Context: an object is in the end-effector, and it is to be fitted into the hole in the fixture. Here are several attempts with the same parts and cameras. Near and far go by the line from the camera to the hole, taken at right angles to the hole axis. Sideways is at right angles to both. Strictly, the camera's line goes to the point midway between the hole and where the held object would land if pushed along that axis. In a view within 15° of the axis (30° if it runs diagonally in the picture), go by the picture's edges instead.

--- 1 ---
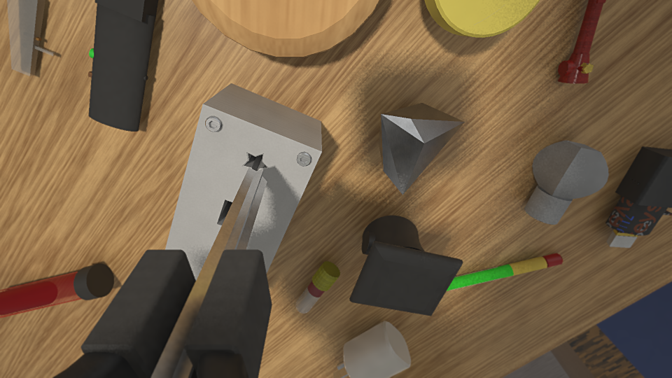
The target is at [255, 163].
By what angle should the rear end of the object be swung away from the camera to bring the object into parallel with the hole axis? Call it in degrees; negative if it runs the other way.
0
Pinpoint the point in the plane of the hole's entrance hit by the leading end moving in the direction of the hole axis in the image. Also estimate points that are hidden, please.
[260, 164]

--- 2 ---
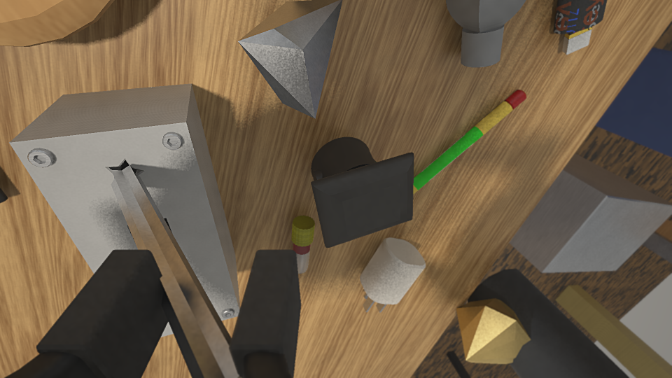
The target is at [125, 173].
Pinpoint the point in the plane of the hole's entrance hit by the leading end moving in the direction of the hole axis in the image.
[125, 173]

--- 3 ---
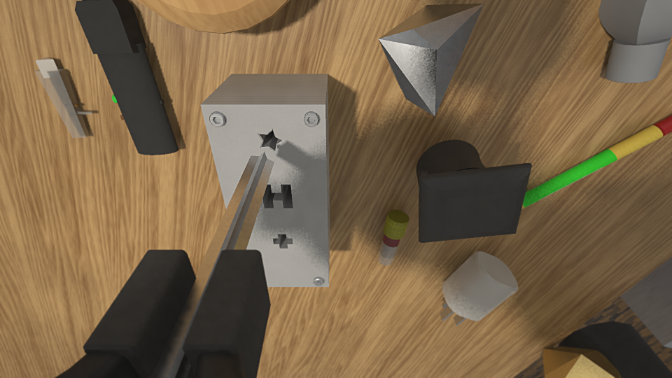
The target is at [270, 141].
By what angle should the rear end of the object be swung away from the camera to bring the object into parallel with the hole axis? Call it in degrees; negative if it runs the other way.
0
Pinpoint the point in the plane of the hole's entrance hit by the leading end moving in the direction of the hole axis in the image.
[270, 141]

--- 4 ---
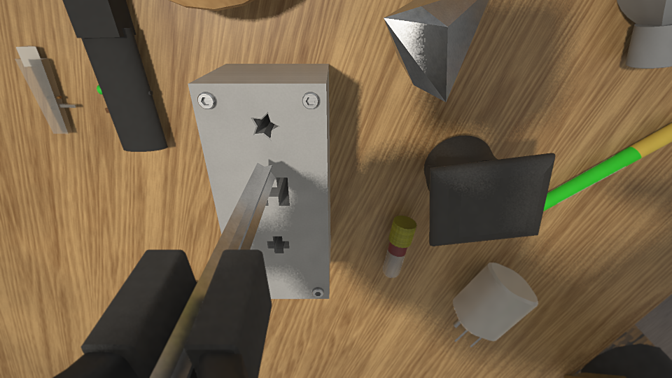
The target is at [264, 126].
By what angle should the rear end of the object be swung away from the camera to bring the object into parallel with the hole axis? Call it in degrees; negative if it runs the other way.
0
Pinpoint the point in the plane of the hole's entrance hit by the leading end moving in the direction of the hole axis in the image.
[267, 163]

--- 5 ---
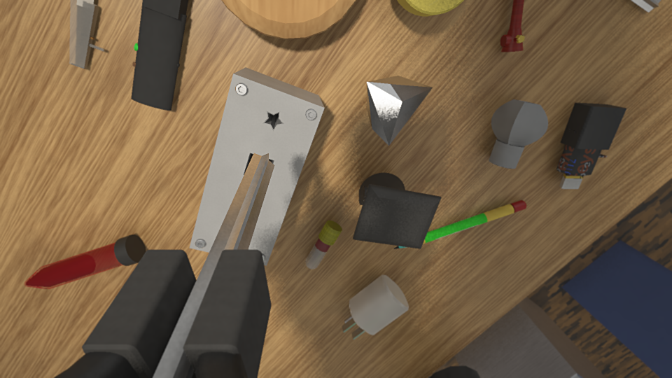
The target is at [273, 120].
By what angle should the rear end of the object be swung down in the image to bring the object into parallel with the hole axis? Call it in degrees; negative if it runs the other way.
-10
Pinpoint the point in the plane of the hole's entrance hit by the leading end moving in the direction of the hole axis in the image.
[272, 124]

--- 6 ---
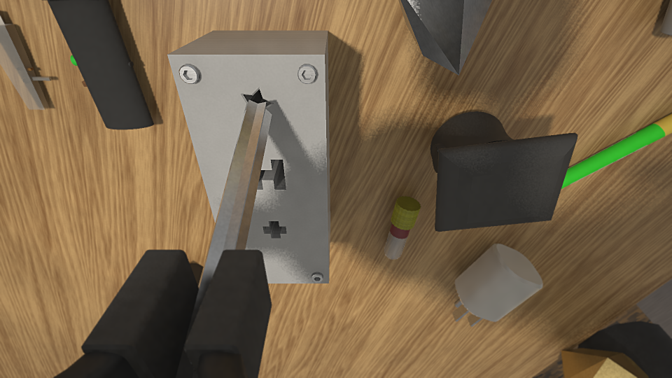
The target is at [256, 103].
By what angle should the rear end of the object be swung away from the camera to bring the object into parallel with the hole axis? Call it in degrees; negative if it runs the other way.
-19
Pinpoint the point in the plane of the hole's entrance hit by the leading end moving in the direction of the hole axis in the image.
[261, 103]

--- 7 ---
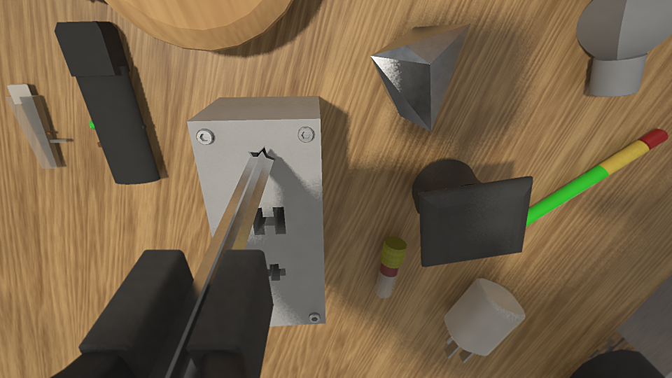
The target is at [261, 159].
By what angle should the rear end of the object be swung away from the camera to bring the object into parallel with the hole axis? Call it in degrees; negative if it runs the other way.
-8
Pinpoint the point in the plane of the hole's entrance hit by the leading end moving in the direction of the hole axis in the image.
[264, 155]

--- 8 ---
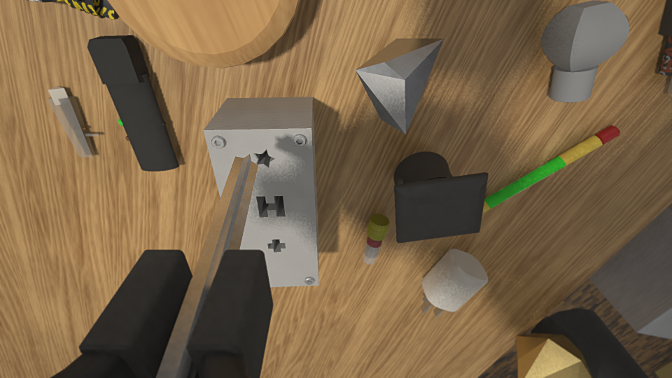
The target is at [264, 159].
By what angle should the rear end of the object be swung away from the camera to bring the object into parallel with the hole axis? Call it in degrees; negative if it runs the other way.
1
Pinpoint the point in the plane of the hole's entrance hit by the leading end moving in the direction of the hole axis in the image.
[258, 129]
